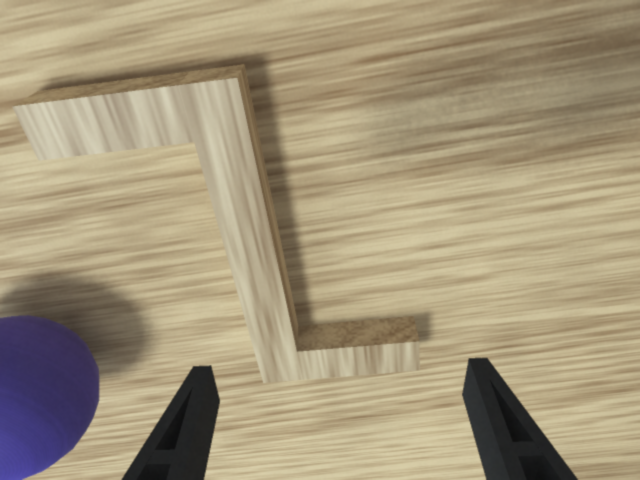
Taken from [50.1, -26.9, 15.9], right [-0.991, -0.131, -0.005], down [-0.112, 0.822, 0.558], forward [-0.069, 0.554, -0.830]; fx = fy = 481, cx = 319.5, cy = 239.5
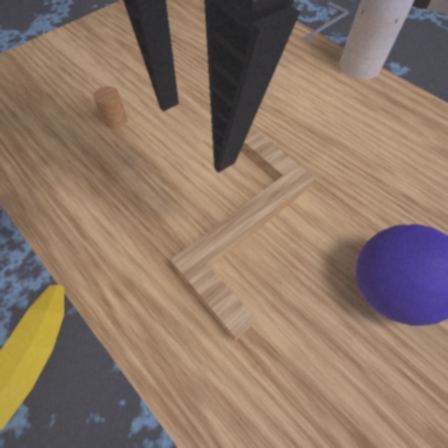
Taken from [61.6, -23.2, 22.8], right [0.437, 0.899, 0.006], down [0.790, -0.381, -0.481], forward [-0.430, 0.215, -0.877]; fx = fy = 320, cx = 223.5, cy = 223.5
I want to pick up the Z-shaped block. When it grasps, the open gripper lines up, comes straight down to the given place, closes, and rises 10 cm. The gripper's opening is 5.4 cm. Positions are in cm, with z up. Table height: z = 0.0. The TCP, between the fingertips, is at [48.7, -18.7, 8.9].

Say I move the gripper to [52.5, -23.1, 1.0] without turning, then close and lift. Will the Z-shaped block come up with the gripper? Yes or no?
No

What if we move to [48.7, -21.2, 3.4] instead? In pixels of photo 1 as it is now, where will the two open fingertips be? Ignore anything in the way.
[252, 168] and [443, 160]

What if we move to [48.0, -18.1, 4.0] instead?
[266, 270] and [441, 264]

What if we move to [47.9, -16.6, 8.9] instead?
[247, 443] and [470, 438]

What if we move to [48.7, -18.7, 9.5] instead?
[210, 406] and [472, 399]
